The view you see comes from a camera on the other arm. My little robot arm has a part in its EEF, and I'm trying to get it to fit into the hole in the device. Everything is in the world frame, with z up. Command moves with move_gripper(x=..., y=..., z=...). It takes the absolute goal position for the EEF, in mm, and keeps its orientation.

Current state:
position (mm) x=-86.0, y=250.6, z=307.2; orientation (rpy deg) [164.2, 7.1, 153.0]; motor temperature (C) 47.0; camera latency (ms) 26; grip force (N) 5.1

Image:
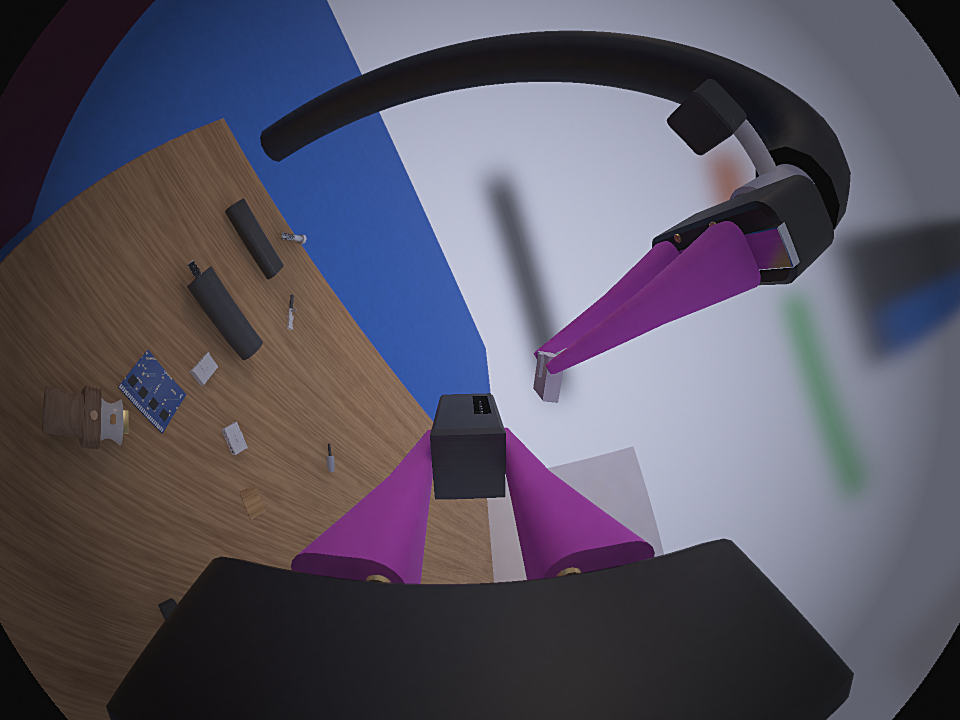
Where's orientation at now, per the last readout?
[164.2, 7.1, 153.0]
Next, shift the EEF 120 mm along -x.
move_gripper(x=-206.0, y=250.6, z=307.2)
